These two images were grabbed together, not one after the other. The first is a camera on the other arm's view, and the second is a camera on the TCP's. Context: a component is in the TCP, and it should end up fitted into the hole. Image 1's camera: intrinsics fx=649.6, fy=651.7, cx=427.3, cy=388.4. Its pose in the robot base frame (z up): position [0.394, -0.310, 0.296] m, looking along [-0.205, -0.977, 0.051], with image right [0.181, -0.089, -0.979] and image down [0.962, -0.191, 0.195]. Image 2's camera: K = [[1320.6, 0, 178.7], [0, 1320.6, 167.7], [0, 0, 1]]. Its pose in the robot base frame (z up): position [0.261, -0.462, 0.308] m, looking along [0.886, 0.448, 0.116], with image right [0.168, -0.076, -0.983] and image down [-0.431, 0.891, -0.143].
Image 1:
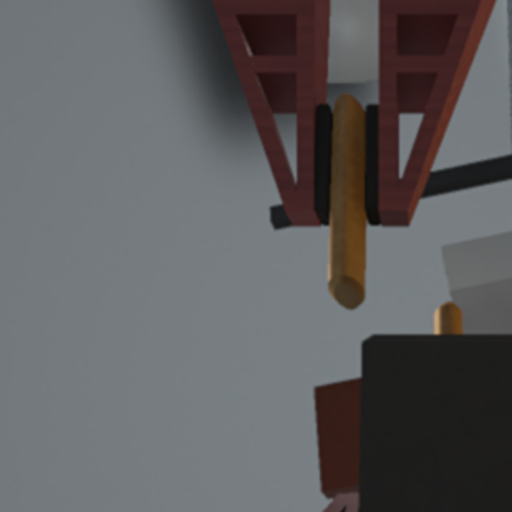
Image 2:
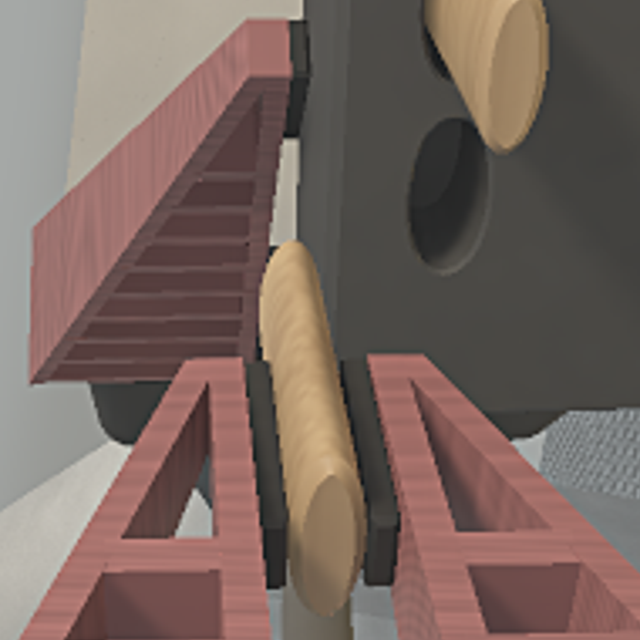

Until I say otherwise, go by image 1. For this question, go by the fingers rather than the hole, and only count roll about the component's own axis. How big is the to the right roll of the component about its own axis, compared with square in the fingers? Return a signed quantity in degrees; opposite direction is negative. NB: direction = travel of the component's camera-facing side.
0.0
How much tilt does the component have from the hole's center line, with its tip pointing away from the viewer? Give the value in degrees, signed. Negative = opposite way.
0.0
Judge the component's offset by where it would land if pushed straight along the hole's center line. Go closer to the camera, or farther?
Farther.
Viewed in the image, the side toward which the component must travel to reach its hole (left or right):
Right
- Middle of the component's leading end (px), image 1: (346, 297)
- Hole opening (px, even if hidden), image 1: (452, 378)
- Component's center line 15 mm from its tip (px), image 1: (349, 203)
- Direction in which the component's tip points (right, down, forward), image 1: [0.00, 0.98, -0.19]
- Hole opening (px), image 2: (449, 197)
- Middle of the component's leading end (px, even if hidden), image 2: (289, 305)
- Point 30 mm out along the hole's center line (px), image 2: (530, 391)
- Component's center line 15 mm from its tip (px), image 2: (306, 412)
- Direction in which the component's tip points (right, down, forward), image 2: [-0.01, -0.45, 0.89]
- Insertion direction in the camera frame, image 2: [-0.01, -0.45, 0.89]
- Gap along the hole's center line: 11.5 mm
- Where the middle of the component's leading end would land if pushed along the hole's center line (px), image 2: (278, 239)
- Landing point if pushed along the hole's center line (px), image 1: (344, 372)
